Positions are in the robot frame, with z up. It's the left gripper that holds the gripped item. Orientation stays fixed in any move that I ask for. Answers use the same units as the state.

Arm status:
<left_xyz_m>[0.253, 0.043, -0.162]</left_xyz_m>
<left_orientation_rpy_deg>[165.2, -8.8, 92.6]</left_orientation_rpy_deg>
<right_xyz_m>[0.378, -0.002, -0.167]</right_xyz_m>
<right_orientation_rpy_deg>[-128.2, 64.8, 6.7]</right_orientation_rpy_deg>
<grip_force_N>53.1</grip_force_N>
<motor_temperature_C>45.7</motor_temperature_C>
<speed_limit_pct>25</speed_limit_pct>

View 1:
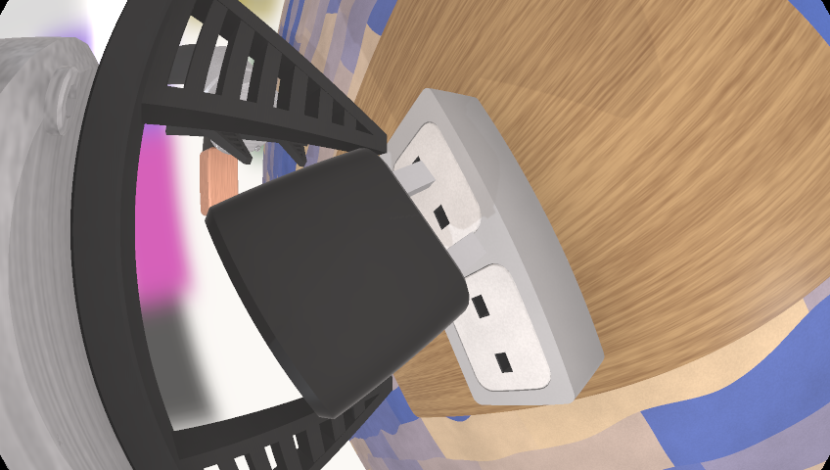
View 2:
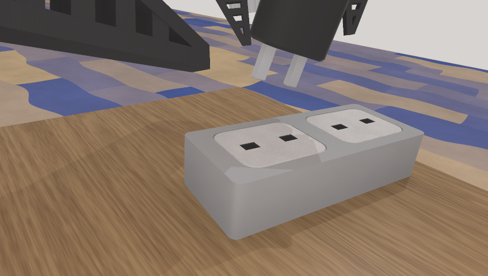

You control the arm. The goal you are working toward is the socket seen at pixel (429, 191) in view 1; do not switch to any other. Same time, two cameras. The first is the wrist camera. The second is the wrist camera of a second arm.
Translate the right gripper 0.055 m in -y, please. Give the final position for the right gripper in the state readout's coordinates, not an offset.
[0.378, -0.057, -0.167]
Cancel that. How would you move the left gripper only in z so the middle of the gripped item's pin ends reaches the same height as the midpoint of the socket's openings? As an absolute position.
[0.253, 0.043, -0.181]
